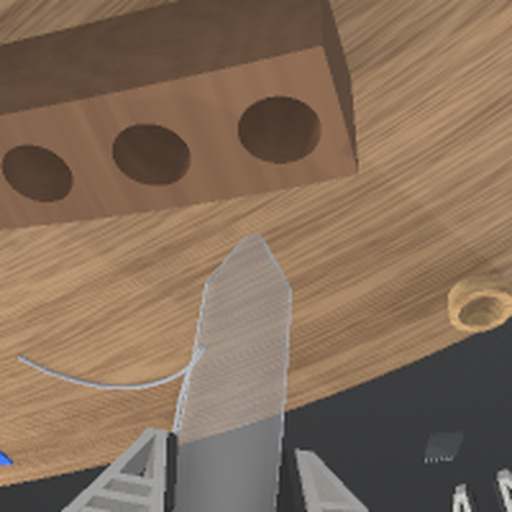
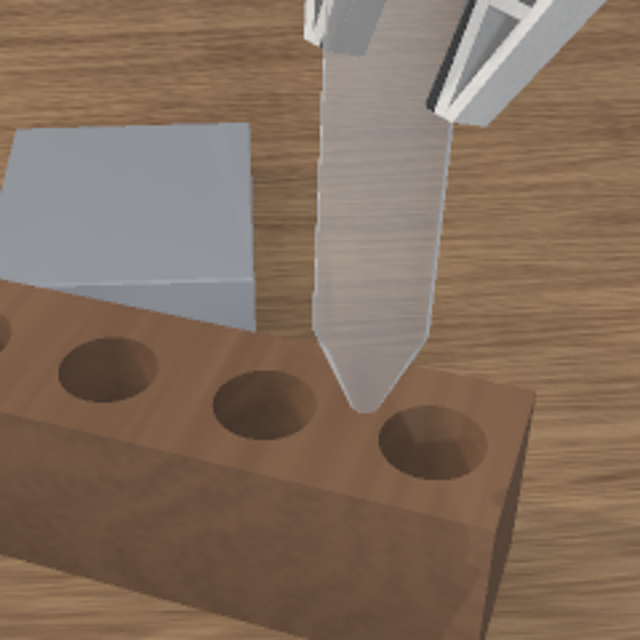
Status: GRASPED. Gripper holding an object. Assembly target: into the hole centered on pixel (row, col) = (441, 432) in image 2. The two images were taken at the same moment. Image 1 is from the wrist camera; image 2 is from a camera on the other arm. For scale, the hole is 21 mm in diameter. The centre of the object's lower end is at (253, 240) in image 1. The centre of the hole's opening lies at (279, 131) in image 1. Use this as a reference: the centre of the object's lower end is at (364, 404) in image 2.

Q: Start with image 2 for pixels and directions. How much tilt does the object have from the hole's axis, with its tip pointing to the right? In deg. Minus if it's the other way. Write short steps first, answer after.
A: Tip at (364, 404)
50 mm back along its center line: (384, 153)
If it were straight, that would be at (376, 156)
The difference has a component of 7.3 px to the right
At about 6.68 px/mm, that's 7.3 / 6.68 = 1.1 mm
Its rear end leans asin(1.1 / 50) = 1° that way, so its tip points to the left
=> -1
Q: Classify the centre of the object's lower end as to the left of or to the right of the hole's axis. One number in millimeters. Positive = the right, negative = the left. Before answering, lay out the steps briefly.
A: Tip at (364, 404), hole at (432, 441)
Gap along the axis ≈ 20.7 mm
Pushed straight in, it lands at (360, 486)
Its miss has a component of 68.4 px to the left
Scale that way ≈ 5.3 px/mm
Offset = 68.4 / 5.3 = 12.9 mm
=> -12.9
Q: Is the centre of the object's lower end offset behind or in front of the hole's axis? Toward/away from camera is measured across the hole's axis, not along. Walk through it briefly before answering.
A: Image 2: tip at (364, 404), hole at (432, 441)
Image 1: tip at (253, 240), hole at (279, 131)
Let g be the gap along the axis, d the offset away from image 2's camera, and s the offset to the right in image 2
s ≈ -12.9 mm
In image 2 it looks 5.3 mm out along the axis: 0.73 g + 0.69 d + 0.02 s = 5.3
In image 1 it looks 27.1 mm out along the axis: 0.6 g - 0.69 d - 0.4 s = 27.1
Solving: g = 20.7 mm, d = -13.8 mm
=> In front
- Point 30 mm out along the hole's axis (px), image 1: (273, 213)
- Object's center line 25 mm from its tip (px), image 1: (245, 318)
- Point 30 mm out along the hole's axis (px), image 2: (444, 319)
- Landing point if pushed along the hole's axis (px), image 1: (259, 185)
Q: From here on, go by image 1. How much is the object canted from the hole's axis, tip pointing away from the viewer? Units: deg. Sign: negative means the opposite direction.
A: +2
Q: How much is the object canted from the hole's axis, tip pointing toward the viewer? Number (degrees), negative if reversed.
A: -2
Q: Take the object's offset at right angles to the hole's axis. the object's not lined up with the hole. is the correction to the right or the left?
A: to the right
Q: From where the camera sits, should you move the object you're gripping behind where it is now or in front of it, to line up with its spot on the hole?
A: In front
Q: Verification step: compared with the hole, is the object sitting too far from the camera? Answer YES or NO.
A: YES
